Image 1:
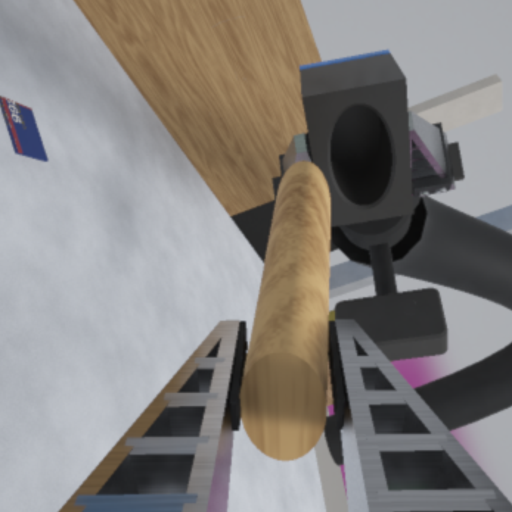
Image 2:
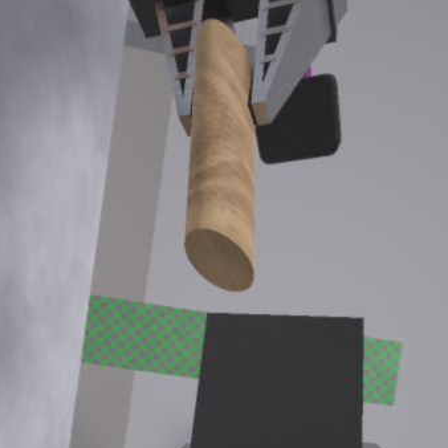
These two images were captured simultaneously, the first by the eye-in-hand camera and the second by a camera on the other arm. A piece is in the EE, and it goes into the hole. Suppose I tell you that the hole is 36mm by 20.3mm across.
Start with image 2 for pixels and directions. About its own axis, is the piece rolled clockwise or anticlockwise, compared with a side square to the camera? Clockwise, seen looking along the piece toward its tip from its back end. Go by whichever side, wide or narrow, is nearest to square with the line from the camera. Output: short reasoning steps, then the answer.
Across its tip, its midline runs from [194, 268] to [248, 259]
Square to the camera, that would run from [191, 261] to [250, 265]
So it's rolled about 22° clockwise
Answer: clockwise
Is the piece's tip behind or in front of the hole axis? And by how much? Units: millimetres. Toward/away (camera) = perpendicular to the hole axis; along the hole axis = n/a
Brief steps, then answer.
Image 2: tip at [221, 263], hole at [289, 357]
Image 1: tip at [303, 210], hole at [361, 159]
Let g be the gap along the axis, d the offset away from image 2's camera, and s the offset to the right in image 2
s ≈ -19.9 mm
In image 2 it looks 24.3 mm out along the axis: 0.93 g - 0.36 d - 0.03 s = 24.3
In image 1 it looks 9.0 mm out along the axis: 0.43 g - 0.9 d - 0.02 s = 9.0
Solving: g = 26.7 mm, d = 3.2 mm
Answer: behind, 3.2 mm
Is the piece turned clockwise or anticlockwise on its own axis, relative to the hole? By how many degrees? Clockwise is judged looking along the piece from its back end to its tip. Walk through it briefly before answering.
Across its tip, its midline runs from [194, 268] to [248, 259]
Matched to the hole, that would run from [192, 265] to [250, 262]
So it's rolled about 11° clockwise
Answer: clockwise, 11°
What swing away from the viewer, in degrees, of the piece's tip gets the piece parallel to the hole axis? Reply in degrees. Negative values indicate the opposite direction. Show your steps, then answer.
Tip at [221, 263]
50 mm back along its center line: [225, 120]
If it were straight, that would be at [238, 120]
The difference has a component of 1.1 px away from the viewer
At about 2.76 px/mm, that's 1.1 / 2.76 = 0.4 mm
Its back end leans asin(0.4 / 50) = 0° that way
Answer: 0
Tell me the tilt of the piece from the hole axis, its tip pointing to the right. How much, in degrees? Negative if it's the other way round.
5
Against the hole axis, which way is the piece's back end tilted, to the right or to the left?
left
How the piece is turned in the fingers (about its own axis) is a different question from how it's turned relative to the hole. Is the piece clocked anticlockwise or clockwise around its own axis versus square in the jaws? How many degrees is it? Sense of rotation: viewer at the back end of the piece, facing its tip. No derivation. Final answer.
0°
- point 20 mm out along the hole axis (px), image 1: [369, 188]
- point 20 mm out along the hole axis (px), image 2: [294, 287]
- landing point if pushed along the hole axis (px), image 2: [210, 354]
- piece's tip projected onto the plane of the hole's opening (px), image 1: [301, 170]
